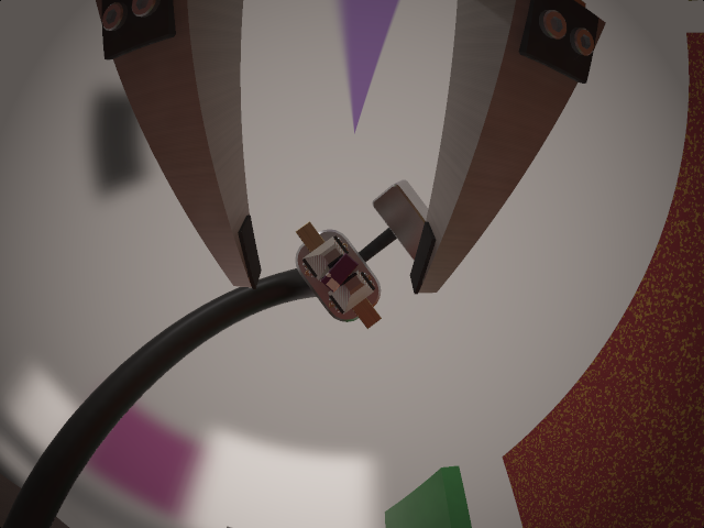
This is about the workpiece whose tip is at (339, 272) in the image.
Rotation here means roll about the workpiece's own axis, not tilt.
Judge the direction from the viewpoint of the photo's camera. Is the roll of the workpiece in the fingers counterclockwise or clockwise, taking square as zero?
Counterclockwise
